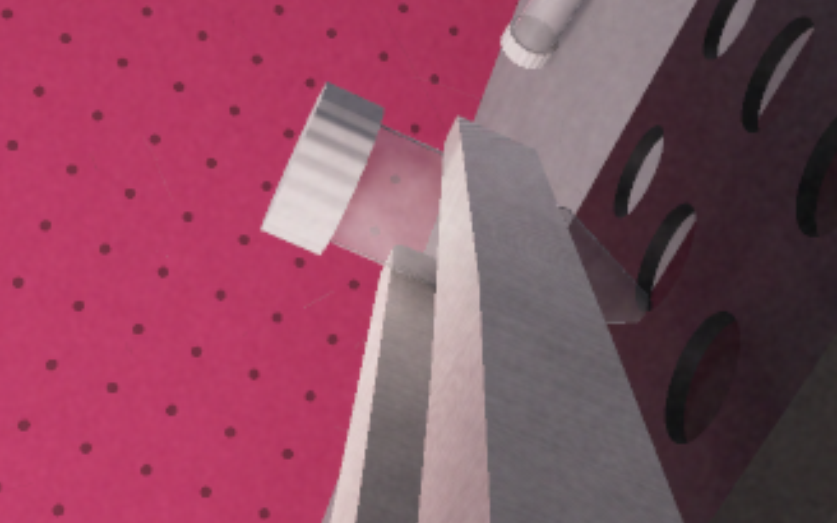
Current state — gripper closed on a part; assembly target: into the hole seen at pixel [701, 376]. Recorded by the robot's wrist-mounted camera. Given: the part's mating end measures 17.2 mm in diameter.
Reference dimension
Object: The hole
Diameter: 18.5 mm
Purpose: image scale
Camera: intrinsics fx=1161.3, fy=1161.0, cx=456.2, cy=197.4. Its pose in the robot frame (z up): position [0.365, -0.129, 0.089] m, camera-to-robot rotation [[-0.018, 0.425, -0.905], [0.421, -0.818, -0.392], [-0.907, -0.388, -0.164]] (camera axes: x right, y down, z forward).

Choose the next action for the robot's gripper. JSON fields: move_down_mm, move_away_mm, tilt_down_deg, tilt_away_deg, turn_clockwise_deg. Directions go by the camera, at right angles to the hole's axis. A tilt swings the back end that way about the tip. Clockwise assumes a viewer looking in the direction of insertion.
{"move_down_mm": 5.3, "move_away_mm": -11.8, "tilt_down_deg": 1, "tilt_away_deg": 0, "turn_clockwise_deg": 0}

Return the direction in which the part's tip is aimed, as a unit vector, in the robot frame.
[0.00, -0.02, -1.00]

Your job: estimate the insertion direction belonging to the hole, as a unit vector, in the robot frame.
[0.00, 0.00, -1.00]

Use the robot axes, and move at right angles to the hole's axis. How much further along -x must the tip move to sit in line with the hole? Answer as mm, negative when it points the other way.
-13.0
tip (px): [640, 309]
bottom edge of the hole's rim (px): [674, 442]
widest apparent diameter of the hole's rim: 141 px
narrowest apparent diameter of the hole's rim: 58 px
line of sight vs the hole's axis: 66.4 degrees
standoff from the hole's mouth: 6.9 mm
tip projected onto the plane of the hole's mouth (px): [683, 327]
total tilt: 0.9 degrees
